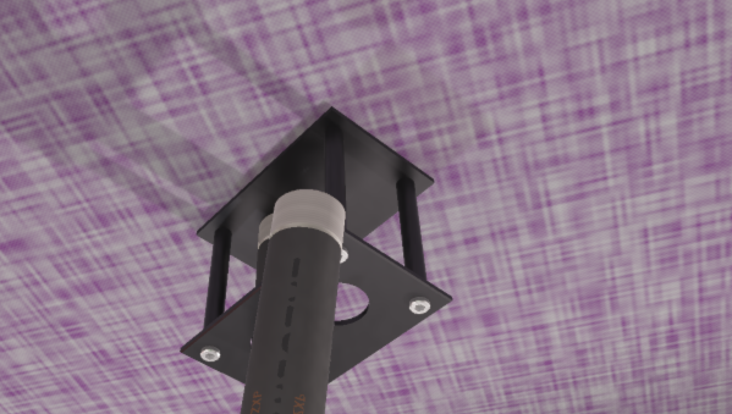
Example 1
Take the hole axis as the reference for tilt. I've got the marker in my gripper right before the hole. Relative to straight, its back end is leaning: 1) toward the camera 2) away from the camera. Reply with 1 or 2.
2
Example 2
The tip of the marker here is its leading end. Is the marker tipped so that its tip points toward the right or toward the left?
Its tip points toward the right.
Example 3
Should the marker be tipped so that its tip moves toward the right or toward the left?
Its tip should move toward the left.
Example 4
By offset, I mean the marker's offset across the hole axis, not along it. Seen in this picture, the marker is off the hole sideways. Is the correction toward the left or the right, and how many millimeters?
Toward the right, 5 mm
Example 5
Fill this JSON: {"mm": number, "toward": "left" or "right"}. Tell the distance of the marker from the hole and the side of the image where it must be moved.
{"mm": 5, "toward": "right"}
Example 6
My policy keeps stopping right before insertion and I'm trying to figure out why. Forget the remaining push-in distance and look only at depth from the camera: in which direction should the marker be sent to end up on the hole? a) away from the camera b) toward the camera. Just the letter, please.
a
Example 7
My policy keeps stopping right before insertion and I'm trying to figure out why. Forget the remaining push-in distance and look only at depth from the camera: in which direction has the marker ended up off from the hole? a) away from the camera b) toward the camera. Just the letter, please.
b
